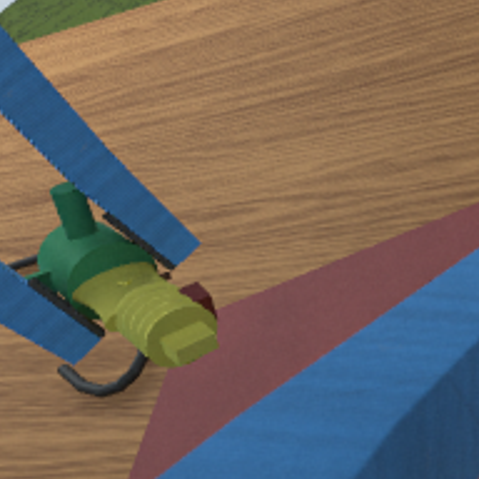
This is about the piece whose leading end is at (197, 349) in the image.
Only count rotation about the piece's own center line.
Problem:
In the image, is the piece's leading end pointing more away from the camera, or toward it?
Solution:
toward
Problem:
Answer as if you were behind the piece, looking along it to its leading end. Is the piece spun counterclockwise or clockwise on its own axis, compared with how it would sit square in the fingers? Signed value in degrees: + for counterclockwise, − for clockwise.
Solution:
27
